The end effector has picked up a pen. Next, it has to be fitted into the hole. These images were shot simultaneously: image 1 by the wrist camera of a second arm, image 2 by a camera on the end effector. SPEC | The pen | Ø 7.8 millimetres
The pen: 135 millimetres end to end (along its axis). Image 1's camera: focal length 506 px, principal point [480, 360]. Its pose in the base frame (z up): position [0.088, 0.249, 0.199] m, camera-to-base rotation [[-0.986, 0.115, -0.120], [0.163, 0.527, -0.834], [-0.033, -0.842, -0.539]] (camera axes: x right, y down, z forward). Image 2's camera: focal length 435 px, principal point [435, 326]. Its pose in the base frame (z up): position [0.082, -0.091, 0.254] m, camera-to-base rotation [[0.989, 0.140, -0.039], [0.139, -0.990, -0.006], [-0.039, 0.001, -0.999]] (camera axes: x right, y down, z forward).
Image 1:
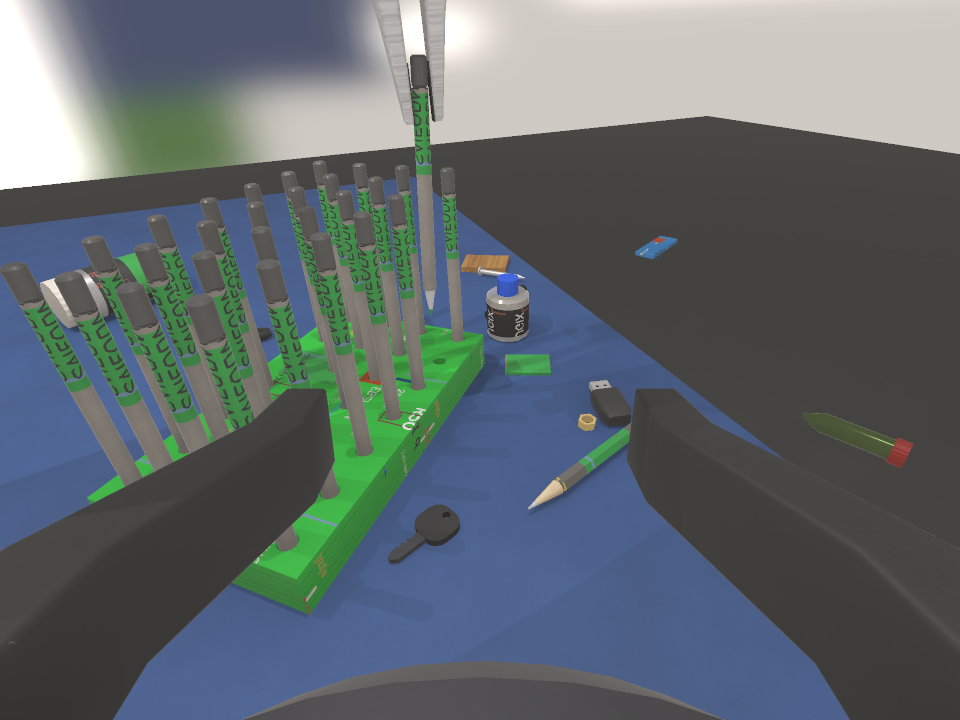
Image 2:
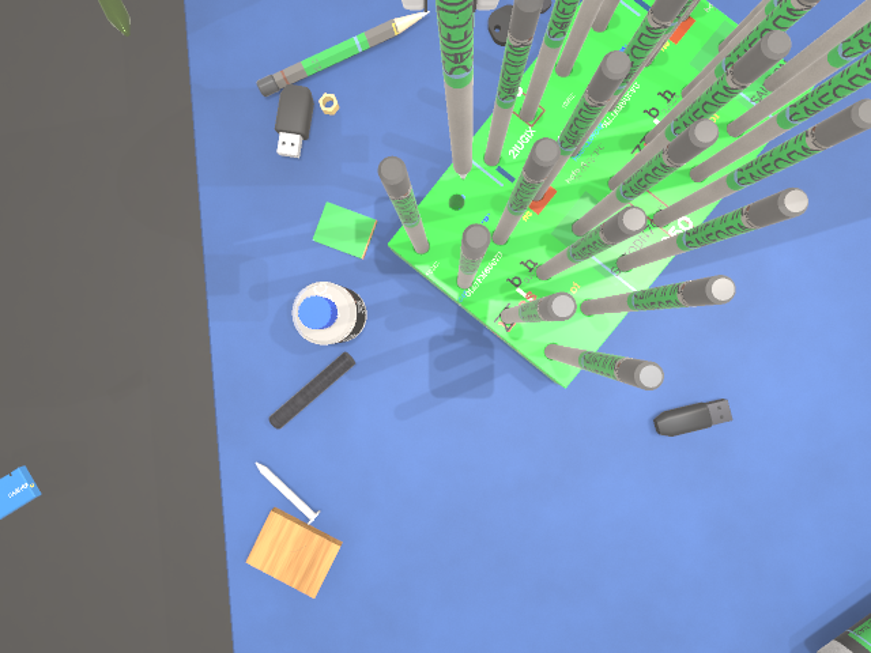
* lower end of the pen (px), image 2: [463, 179]
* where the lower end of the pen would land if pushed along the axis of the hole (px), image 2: [461, 201]
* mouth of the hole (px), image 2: [456, 201]
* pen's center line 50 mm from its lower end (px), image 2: [460, 129]

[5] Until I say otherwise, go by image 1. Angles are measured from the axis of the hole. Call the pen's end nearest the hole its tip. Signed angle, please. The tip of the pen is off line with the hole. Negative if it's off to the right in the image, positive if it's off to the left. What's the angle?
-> 2°

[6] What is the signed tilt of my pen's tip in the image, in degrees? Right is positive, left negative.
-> -2°
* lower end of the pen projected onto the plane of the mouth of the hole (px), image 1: [435, 361]
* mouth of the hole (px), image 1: [439, 360]
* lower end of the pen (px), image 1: [431, 315]
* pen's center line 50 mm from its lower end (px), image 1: [427, 234]
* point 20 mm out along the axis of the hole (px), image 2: [456, 189]
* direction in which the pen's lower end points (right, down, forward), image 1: [-0.01, 0.85, 0.53]

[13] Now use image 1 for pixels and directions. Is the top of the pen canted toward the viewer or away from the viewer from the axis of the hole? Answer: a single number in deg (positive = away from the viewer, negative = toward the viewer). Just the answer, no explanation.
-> 0
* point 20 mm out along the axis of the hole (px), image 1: [437, 333]

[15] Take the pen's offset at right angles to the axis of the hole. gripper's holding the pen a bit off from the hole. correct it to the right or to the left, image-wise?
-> to the right

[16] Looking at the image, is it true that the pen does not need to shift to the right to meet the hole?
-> No

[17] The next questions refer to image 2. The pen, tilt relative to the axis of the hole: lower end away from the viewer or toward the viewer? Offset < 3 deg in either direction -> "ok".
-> ok
